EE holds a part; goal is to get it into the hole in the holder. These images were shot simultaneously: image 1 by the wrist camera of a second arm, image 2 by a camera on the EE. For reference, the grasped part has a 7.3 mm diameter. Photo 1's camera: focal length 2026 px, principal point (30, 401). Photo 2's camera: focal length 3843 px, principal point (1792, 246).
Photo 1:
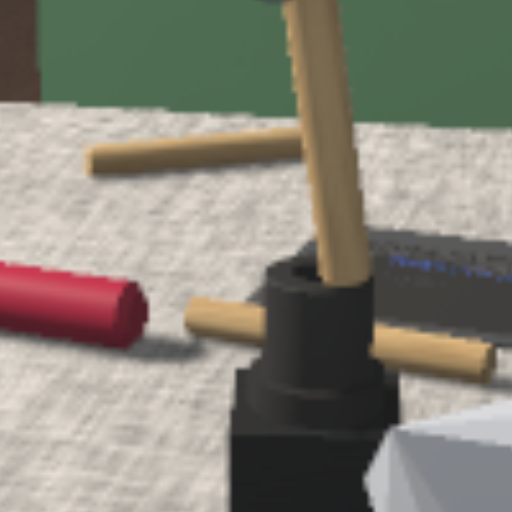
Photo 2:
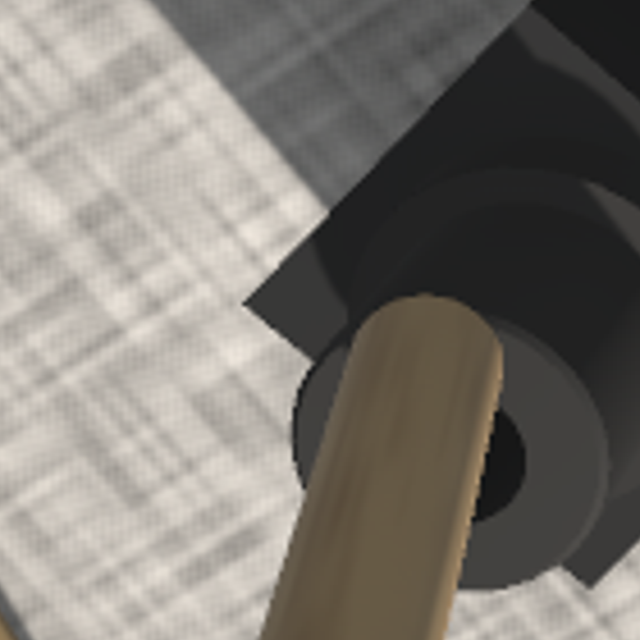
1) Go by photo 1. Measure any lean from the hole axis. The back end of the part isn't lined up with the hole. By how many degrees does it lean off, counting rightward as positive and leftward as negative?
-8°
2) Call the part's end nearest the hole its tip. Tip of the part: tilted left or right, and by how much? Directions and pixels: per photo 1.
Right by 8°
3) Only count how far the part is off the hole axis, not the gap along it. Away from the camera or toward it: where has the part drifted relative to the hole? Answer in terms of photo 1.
Toward it
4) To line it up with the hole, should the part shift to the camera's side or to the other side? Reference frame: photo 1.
the other side
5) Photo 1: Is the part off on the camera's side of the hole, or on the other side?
the camera's side
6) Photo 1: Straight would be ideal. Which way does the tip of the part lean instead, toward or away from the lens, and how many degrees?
Away from the lens, 9°
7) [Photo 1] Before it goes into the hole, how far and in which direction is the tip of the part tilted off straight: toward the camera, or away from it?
9° away from the camera
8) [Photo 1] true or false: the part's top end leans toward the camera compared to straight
true
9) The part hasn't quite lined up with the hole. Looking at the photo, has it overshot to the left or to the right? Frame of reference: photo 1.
It has overshot to the right.
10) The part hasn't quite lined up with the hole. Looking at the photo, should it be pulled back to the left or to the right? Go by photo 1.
It should be pulled back to the left.
